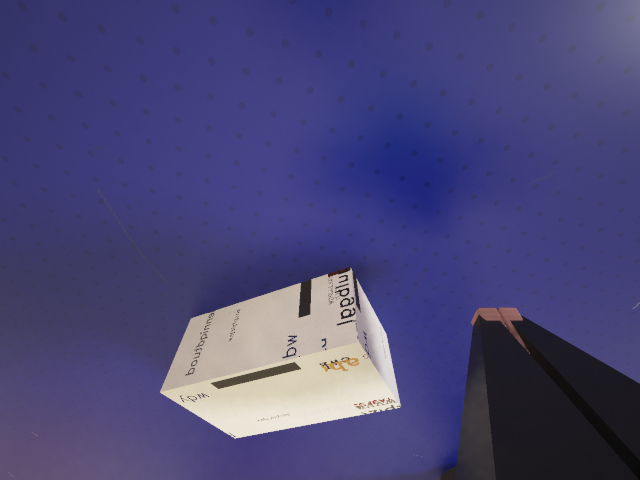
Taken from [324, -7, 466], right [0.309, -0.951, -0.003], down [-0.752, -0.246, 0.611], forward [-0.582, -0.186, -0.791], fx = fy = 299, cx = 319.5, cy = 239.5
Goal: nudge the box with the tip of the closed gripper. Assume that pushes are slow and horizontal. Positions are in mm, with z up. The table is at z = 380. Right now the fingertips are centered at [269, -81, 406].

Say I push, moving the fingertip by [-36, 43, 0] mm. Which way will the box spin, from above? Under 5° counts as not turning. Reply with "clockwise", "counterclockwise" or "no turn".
counterclockwise

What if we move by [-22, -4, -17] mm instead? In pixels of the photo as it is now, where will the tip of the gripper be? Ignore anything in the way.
[447, 315]

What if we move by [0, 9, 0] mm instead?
[467, 308]

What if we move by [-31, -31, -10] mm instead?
[496, 355]

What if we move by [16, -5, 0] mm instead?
[542, 284]
